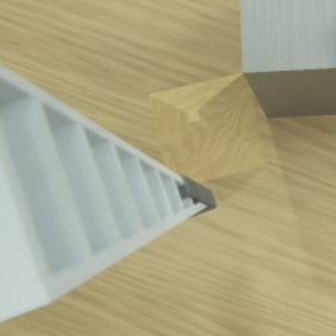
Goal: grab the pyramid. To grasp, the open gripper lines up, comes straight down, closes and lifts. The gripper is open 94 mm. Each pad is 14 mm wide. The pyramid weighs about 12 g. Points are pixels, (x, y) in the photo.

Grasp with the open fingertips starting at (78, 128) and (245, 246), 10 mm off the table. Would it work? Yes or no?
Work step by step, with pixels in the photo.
Way in: clear.
Between the pads: nothing. They close 6 mm short of it.
Answer: No
